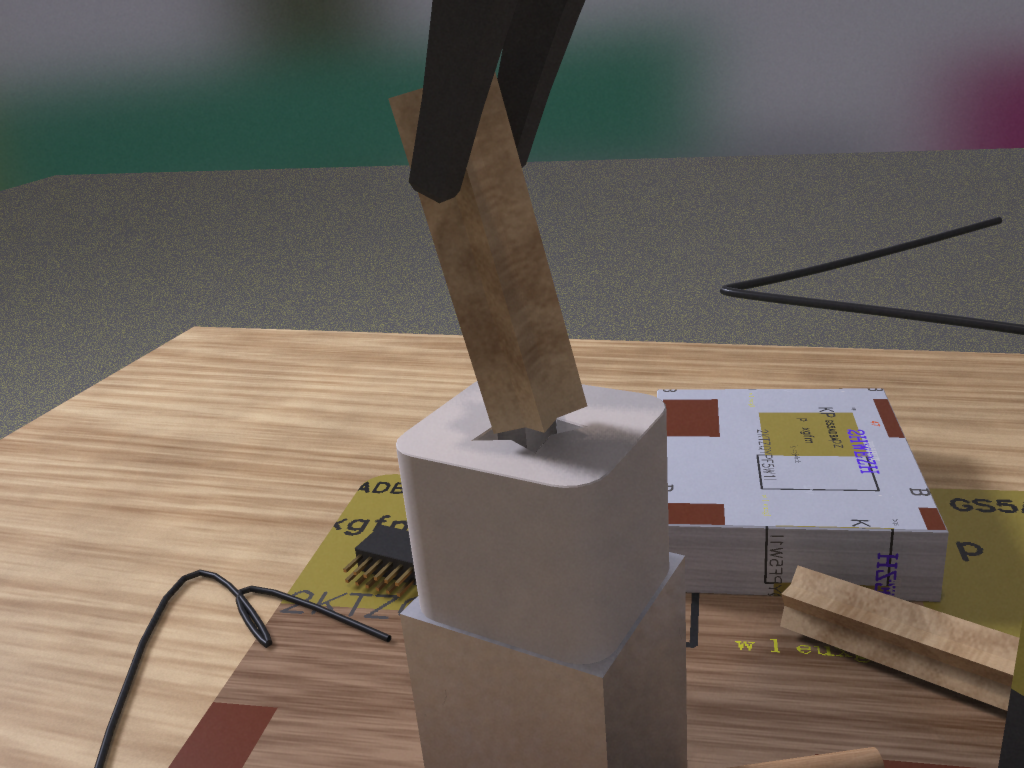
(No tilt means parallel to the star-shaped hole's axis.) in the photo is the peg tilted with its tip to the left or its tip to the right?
right
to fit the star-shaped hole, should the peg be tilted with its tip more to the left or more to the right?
left
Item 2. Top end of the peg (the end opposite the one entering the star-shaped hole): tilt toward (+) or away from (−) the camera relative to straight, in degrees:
-4°
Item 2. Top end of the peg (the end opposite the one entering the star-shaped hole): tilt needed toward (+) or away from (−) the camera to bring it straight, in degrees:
4°
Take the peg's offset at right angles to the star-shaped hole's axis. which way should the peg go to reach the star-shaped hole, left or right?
left
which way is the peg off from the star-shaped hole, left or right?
right
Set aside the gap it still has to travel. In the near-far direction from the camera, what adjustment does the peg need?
Move it farther from the camera.
